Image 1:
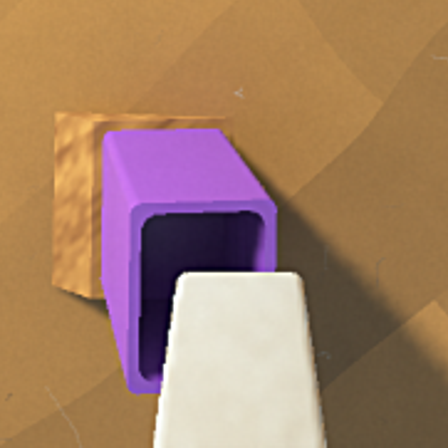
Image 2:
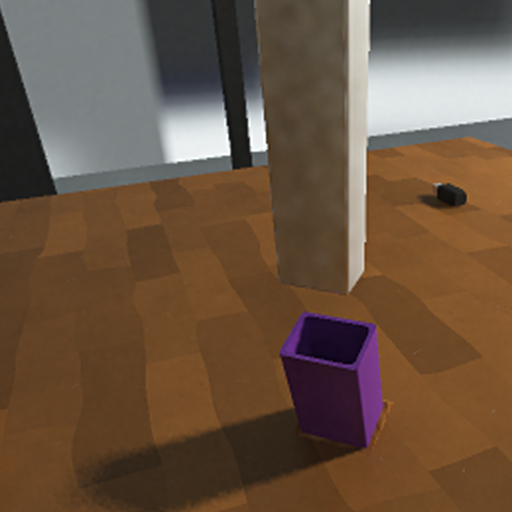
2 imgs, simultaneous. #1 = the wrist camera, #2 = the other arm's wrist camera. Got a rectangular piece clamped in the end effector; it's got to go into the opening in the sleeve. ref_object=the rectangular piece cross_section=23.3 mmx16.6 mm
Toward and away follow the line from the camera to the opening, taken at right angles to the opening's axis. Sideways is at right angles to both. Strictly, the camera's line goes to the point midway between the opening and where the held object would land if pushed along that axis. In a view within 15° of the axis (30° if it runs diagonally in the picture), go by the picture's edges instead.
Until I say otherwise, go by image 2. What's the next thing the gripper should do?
Tilt the rectangular piece's tail end 7° left and 9° towards the camera, pivoting on its leading end. Move the rectangular piece 1.3 mm left and 1.3 mm away from the camera. Then push it straight in.
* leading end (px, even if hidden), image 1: (240, 358)
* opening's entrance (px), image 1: (202, 296)
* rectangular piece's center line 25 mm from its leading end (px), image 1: (240, 438)
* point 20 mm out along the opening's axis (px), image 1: (225, 347)
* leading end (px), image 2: (321, 278)
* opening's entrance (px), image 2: (328, 339)
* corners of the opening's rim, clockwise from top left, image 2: (305, 315), (371, 326), (353, 366), (283, 351)
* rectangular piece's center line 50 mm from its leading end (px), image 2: (316, 108)
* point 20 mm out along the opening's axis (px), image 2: (320, 296)
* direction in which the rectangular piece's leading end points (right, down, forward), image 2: [0.04, 0.81, 0.58]
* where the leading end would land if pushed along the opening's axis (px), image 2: (332, 341)
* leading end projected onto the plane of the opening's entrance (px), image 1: (205, 284)
